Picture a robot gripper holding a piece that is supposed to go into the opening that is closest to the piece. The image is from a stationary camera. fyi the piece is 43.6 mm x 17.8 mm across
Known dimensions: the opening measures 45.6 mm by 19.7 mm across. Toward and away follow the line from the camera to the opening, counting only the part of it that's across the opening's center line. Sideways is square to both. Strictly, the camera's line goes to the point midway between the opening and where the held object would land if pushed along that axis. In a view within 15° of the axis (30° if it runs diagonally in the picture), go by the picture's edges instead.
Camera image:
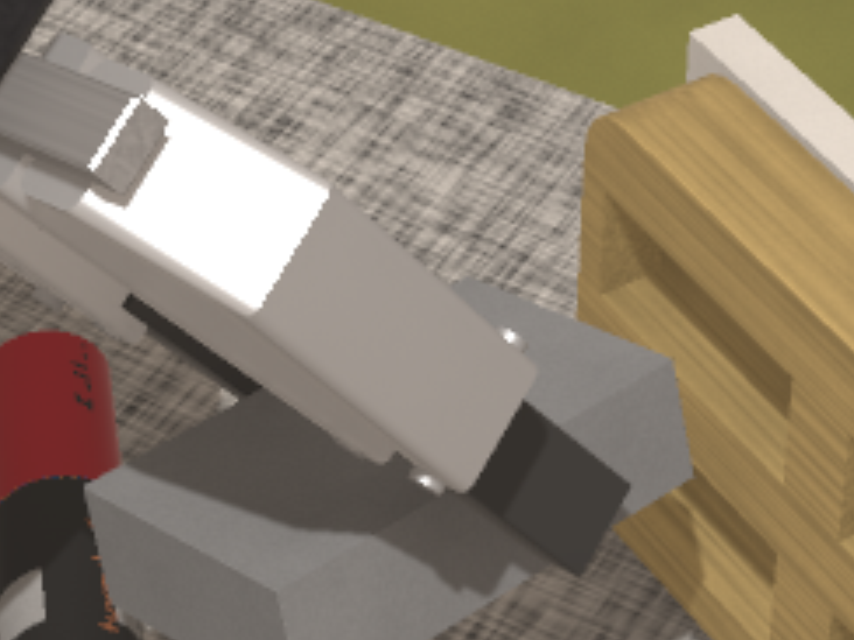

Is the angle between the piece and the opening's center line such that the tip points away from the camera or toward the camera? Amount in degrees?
away, 6°

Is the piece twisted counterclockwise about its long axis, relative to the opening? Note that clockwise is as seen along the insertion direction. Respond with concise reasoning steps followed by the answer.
Across its tip, its midline runs from (567, 315) to (589, 430)
Matched to the opening, that would run from (581, 323) to (576, 421)
So it's rolled about 18° counterclockwise
Final answer: yes

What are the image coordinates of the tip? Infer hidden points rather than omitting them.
(578, 373)

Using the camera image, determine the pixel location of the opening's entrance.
(692, 334)

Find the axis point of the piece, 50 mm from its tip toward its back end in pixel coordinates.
(289, 540)

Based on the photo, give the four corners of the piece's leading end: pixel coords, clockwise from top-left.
(468, 275), (673, 358), (694, 476), (490, 386)

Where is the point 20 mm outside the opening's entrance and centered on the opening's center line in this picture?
(572, 385)

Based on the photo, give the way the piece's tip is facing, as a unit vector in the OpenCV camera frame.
[0.74, -0.31, 0.59]

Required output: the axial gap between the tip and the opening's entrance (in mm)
19.1 mm

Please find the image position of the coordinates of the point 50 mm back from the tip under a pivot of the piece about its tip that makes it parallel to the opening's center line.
(259, 509)

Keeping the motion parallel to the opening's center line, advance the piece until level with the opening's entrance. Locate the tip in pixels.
(692, 324)
